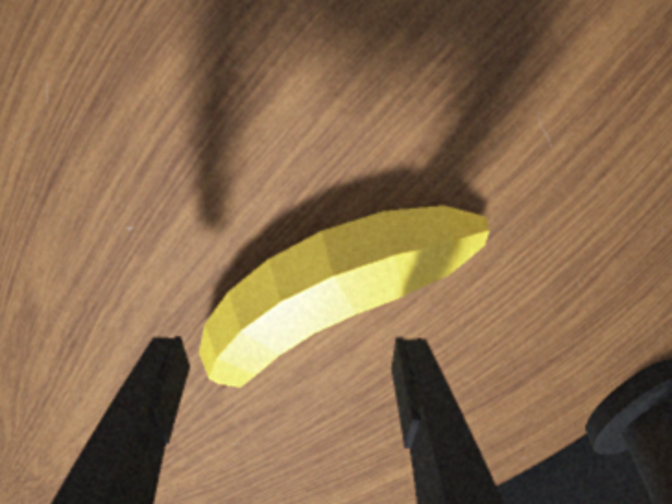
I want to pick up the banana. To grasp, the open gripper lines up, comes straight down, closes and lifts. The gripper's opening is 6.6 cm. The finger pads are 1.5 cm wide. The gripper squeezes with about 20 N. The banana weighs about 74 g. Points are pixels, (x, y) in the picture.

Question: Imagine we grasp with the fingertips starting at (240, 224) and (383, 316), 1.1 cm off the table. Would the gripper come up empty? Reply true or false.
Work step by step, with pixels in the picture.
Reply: Way in: clear.
The fingers overlap it by 1.8 cm from their tips.
Width at the pads: 4.0 cm
Once gripped, the pads press on it about 5° from head-on.
Weight: about 74 g
Center of mass: (309, 298), 0.9 cm horizontally from the middle of where it's gripped
The pads can hold that.
Answer: false
